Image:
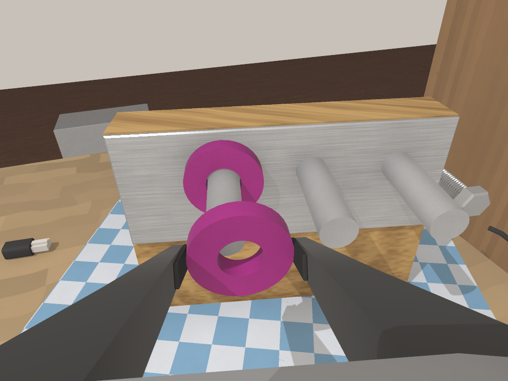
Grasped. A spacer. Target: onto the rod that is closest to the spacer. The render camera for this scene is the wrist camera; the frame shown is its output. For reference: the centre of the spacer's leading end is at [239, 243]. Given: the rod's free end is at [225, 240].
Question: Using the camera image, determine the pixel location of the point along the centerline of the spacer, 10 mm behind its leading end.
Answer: [240, 257]
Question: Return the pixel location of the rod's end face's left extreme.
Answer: [204, 242]
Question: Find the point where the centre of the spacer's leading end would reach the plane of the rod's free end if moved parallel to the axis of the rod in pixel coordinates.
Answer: [238, 239]
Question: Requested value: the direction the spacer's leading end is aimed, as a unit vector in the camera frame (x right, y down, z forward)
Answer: [-0.11, -0.53, 0.84]
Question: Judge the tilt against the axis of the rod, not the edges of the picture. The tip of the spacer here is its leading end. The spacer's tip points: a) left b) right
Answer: a
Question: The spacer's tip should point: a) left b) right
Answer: b
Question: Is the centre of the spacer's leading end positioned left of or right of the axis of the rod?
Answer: Right
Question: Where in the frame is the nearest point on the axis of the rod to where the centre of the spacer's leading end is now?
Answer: [225, 244]
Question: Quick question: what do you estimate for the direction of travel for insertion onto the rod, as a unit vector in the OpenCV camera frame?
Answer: [-0.07, -0.54, 0.84]
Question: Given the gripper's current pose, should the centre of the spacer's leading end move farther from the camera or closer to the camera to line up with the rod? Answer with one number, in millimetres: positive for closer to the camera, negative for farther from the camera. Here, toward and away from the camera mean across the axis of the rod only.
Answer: -0.5
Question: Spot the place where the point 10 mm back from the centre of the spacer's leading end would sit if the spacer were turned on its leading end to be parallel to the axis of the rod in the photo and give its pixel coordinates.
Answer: [240, 257]
